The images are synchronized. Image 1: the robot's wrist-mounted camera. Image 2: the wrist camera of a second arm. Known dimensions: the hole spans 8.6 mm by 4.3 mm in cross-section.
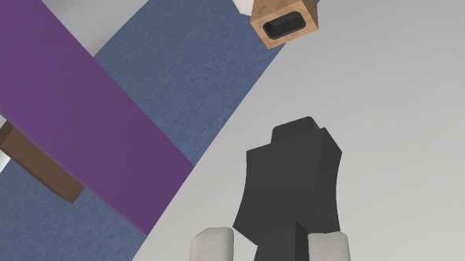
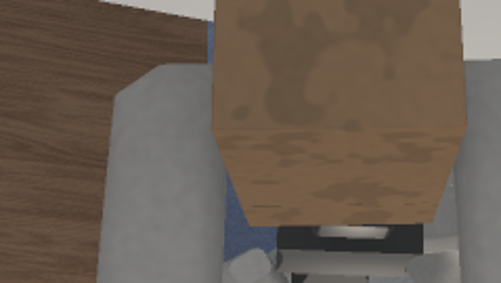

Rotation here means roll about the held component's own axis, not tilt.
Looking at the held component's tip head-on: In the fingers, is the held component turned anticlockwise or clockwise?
Clockwise
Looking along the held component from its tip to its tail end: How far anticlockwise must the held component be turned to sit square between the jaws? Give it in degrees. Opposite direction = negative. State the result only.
+31
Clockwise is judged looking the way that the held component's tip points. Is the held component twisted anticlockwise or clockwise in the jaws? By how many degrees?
Anticlockwise, 31°
